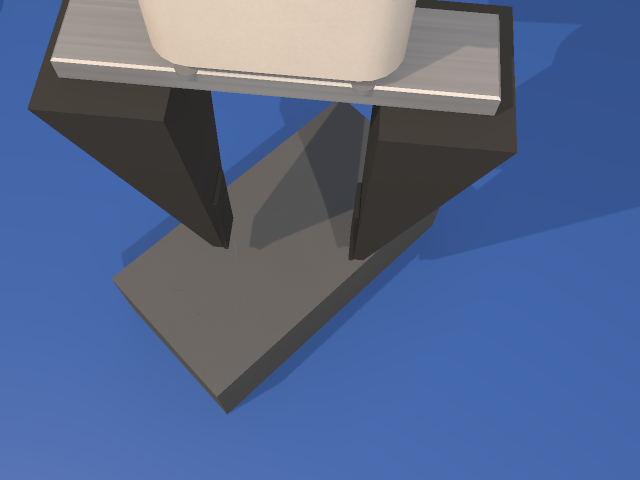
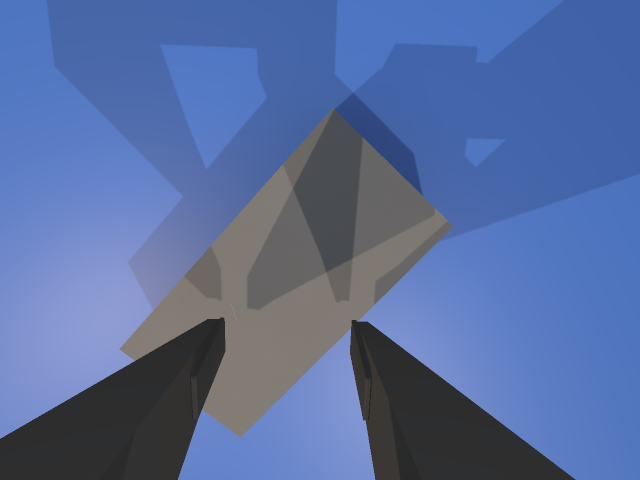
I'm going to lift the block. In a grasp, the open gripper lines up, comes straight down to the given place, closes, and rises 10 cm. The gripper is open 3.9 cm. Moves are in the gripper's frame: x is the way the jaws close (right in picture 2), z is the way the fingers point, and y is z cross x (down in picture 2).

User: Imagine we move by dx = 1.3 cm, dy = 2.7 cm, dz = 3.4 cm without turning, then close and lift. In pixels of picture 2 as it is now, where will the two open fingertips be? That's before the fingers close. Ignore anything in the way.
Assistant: (275, 356) and (369, 357)

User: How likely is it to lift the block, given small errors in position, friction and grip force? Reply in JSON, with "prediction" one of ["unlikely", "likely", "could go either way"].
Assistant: {"prediction": "unlikely"}
